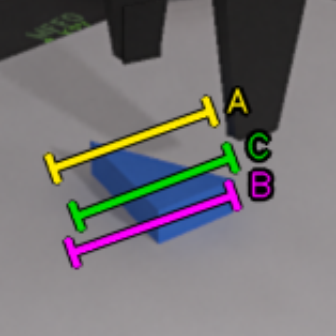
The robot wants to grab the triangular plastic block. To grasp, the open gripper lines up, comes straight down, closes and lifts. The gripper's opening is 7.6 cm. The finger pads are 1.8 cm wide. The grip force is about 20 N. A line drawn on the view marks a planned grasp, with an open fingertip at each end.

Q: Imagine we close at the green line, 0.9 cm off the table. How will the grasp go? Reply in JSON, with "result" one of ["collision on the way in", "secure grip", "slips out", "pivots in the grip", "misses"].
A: {"result": "secure grip"}
